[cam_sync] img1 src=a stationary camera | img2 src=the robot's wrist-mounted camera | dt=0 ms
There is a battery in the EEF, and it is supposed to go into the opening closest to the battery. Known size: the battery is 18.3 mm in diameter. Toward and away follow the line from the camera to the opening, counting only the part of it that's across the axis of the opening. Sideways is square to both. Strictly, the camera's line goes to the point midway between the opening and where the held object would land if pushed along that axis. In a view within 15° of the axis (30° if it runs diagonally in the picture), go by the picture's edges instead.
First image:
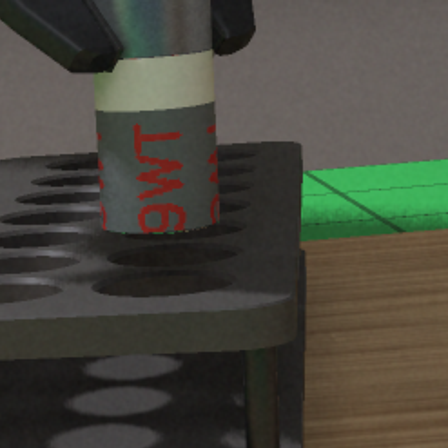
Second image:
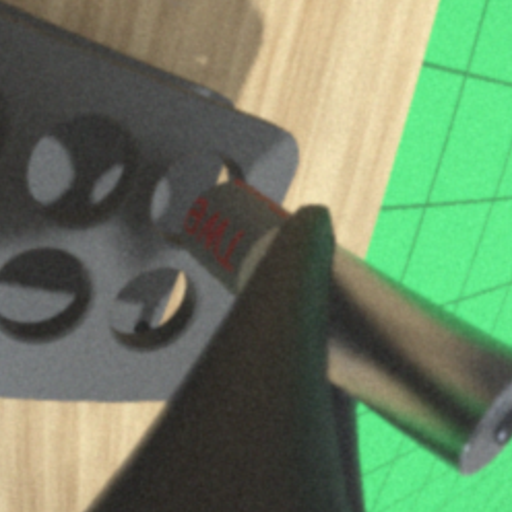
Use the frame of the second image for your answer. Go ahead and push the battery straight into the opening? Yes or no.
Yes. It's lined up and straight, so guide it straight in.
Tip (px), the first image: (160, 225)
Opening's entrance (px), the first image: (163, 283)
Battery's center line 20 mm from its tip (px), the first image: (154, 97)
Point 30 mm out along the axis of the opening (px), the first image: (154, 91)
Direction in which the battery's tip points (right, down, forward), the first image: [0.09, 0.97, 0.24]
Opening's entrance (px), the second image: (199, 202)
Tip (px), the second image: (223, 222)
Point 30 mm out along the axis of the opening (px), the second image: (289, 274)
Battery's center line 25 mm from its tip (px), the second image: (305, 286)
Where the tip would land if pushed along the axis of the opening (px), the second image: (199, 202)
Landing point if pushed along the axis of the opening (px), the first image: (163, 283)
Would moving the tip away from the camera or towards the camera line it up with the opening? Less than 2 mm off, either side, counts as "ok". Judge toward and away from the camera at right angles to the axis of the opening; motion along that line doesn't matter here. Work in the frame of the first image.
ok
